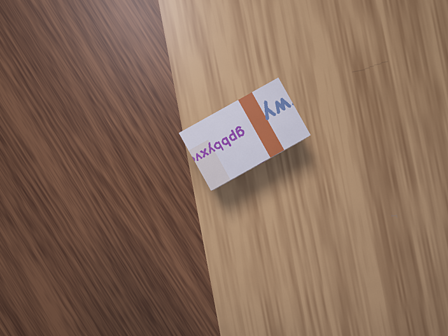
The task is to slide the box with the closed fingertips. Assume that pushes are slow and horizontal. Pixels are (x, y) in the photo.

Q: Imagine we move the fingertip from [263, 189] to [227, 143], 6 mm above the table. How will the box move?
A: It slides, and turns clockwise by about 25° (seen from above).
